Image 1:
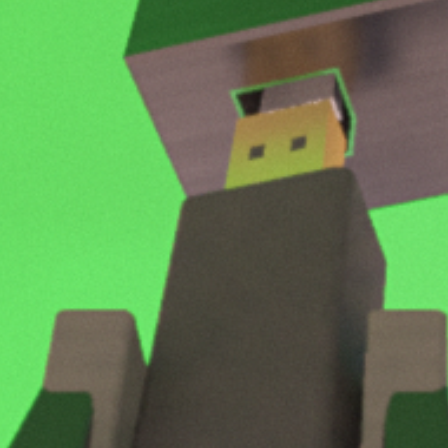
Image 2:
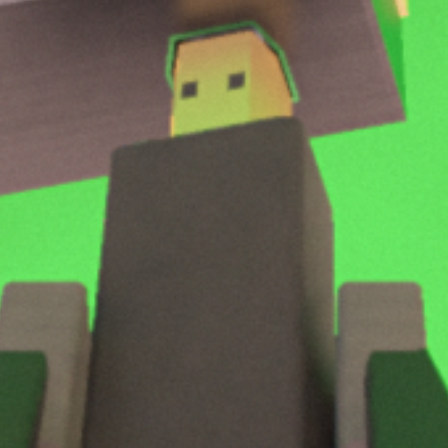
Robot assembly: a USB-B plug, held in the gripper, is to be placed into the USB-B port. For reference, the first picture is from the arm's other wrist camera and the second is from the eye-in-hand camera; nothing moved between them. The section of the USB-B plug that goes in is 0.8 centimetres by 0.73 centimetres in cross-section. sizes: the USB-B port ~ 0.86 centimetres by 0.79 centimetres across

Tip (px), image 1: (297, 142)
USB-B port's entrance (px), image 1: (299, 121)
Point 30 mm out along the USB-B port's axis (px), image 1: (268, 361)
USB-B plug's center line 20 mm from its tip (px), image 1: (277, 297)
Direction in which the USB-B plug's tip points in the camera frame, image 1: [0.00, -0.67, 0.74]
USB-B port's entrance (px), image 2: (227, 70)
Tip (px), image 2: (228, 71)
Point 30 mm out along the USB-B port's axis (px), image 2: (213, 368)
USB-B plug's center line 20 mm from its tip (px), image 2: (220, 261)
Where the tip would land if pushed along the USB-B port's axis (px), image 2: (228, 59)
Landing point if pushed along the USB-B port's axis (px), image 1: (298, 132)
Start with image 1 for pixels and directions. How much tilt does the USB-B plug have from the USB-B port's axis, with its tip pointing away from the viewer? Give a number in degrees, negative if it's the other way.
0
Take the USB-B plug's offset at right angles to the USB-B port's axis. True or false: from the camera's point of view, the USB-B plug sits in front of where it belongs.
False
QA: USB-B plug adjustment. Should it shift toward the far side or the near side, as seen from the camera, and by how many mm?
Near side, 1 mm
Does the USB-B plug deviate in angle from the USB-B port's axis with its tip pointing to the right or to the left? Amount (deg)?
0°
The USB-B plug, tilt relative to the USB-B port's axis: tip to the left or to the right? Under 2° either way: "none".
none
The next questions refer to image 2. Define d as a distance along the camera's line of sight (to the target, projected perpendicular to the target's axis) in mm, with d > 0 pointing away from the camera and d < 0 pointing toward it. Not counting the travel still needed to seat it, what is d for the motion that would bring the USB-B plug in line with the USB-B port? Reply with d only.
1
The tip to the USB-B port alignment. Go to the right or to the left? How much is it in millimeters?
0 mm
